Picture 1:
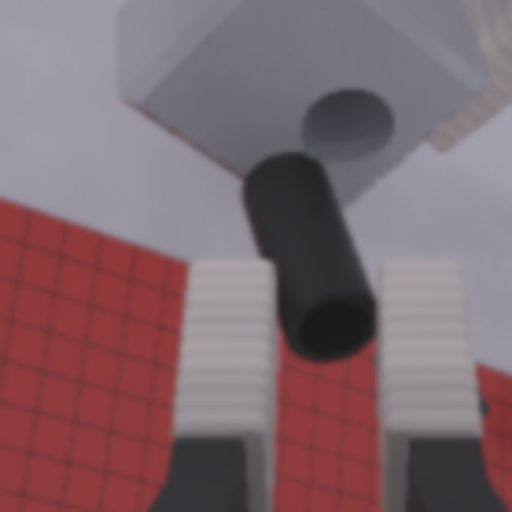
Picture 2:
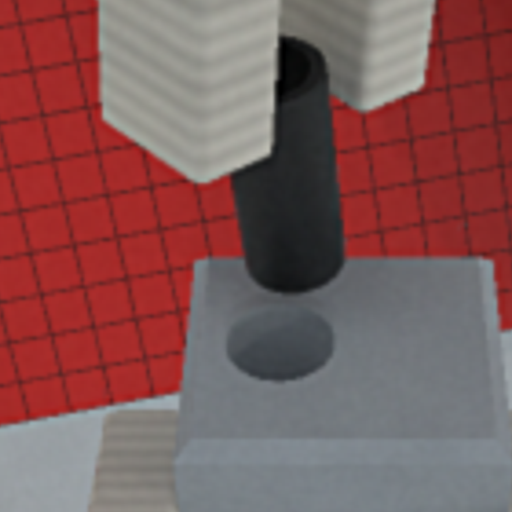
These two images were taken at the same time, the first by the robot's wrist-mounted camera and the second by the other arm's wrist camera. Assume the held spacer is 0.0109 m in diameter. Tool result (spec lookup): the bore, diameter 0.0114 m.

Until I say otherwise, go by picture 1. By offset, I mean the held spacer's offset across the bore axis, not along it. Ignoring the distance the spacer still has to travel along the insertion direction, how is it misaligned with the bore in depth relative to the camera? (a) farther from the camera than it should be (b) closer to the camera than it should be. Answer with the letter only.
a
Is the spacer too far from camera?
Yes
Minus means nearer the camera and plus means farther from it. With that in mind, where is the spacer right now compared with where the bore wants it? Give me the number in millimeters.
+5.0 mm
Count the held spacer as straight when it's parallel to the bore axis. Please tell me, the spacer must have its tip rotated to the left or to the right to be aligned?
To the right.
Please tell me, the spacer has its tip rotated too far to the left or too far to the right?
Too far to the left.
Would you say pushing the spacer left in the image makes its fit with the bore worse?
Yes
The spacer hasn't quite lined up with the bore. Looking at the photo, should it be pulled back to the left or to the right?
It should be pulled back to the right.
